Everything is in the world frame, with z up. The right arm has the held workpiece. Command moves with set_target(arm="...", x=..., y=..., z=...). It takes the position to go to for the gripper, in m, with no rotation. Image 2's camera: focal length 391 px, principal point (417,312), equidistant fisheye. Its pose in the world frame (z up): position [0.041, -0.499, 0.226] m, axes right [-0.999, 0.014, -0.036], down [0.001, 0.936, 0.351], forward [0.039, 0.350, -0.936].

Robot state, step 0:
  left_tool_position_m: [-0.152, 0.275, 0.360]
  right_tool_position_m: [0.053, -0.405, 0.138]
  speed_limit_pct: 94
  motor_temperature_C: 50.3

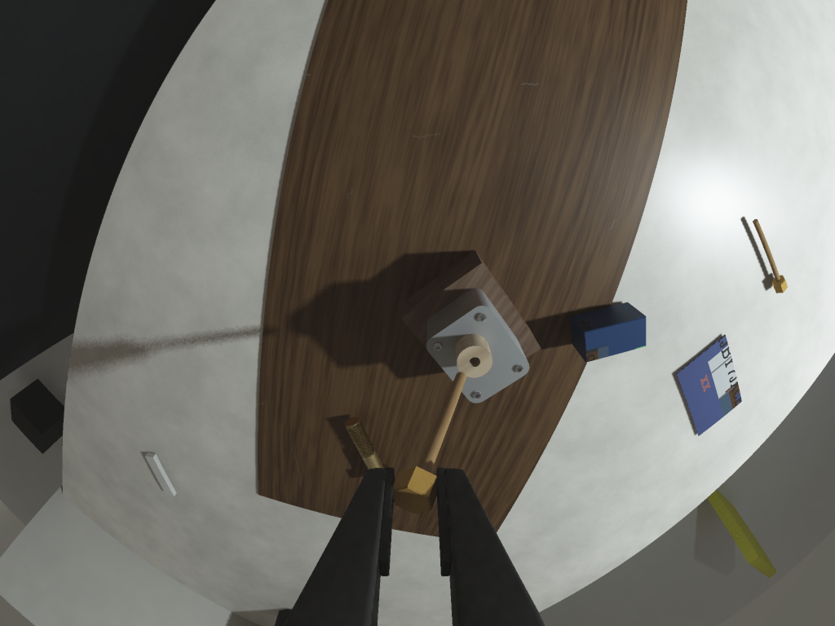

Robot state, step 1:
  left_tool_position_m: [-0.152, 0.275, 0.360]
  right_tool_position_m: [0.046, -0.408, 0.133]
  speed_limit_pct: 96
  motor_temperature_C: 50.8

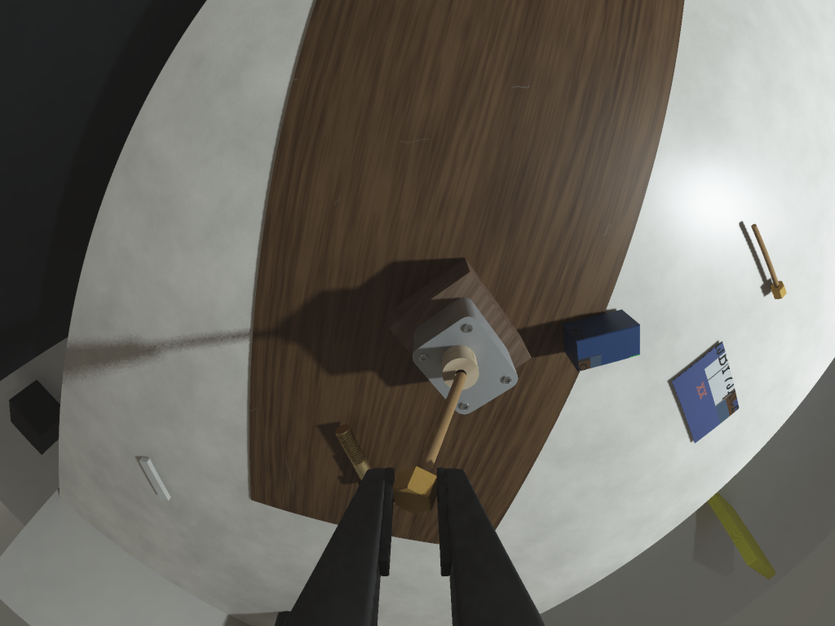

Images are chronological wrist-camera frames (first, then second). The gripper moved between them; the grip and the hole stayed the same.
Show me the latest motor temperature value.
50.8 C

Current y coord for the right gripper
-0.408

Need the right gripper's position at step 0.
[0.053, -0.405, 0.138]

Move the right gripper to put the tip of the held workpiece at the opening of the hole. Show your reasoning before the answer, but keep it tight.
Now at [0.046, -0.408, 0.133]
Move by [0.000, 0.000, -0.002]
x: 0.046 + 0.000 = 0.046
y: -0.408 + 0.000 = -0.408
z: 0.133 - 0.002 = 0.131
=> set_target(arm="right", x=0.046, y=-0.408, z=0.131)

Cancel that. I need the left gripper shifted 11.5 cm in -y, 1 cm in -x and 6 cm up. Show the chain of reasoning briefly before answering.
Now at [-0.152, 0.275, 0.360]
Move by [-0.010, -0.115, 0.060]
x: -0.152 - 0.010 = -0.162
y: 0.275 - 0.115 = 0.160
z: 0.360 + 0.060 = 0.420
=> set_target(arm="left", x=-0.162, y=0.160, z=0.420)
